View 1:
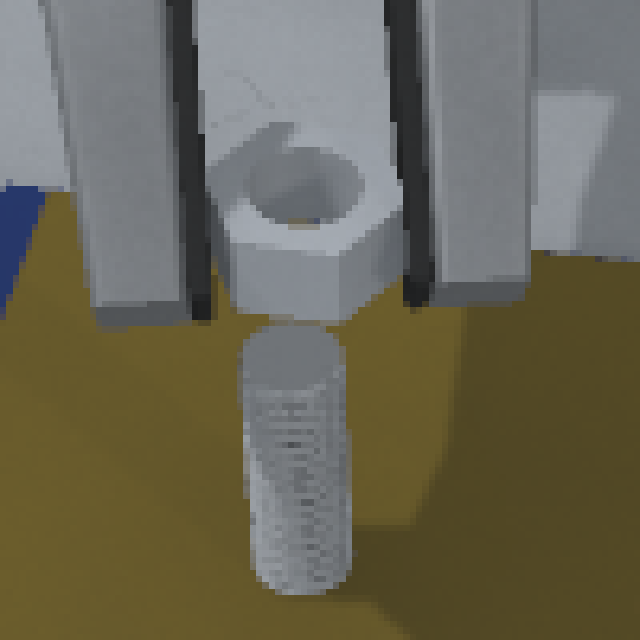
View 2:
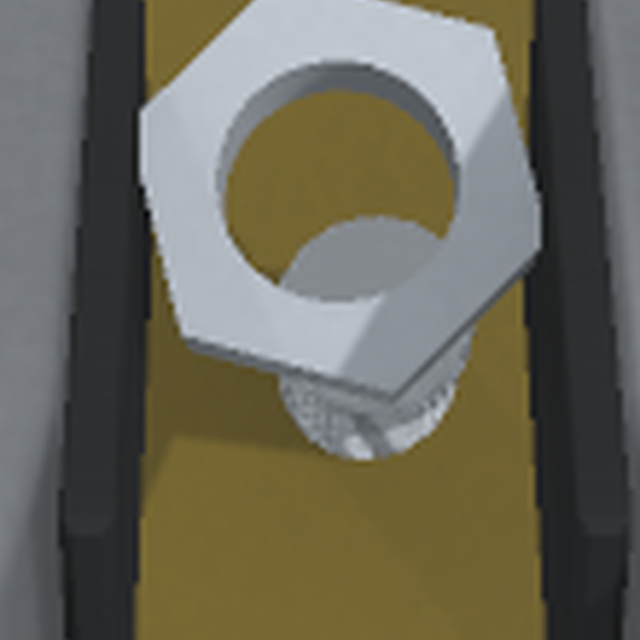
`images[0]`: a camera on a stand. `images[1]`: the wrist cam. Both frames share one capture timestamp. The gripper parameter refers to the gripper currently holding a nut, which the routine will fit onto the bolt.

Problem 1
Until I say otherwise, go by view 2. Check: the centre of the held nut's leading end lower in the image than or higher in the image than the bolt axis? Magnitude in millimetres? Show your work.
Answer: Bottom at (339, 205), bolt at (375, 314)
Gap along the axis ≈ 12.3 mm
Pushed straight on, it lands at (336, 250)
Its miss has a component of 63.6 px up in the image
Scale that way ≈ 25.6 px/mm
Offset = 63.6 / 25.6 = 2.5 mm
Answer: higher, 2.5 mm
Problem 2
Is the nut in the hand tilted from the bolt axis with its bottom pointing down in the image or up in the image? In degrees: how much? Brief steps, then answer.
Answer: Bottom at (339, 205)
10 mm back along its center line: (337, 168)
If it were straight, that would be at (342, 161)
The difference has a component of 7.7 px down in the image
At about 29.95 px/mm, that's 7.7 / 29.95 = 0.3 mm
Its top leans asin(0.3 / 10) = 2° that way, so its bottom points up in the image
Answer: up, 2°
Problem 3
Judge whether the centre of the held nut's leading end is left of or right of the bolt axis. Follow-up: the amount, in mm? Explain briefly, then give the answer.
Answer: Bottom at (339, 205), bolt at (375, 314)
Gap along the axis ≈ 12.3 mm
Pushed straight on, it lands at (336, 250)
Its miss has a component of 38.8 px left
Scale that way ≈ 25.73 px/mm
Offset = 38.8 / 25.73 = 1.5 mm
Answer: left, 1.5 mm
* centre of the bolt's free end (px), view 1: (290, 356)
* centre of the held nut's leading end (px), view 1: (306, 259)
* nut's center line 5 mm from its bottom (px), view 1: (305, 206)
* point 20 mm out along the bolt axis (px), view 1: (278, 155)
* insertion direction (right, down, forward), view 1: [0.02, 0.65, 0.76]
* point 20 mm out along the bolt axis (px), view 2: (387, 245)
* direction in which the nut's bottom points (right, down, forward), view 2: [0.02, 0.17, 0.99]
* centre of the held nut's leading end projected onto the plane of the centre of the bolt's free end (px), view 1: (313, 379)
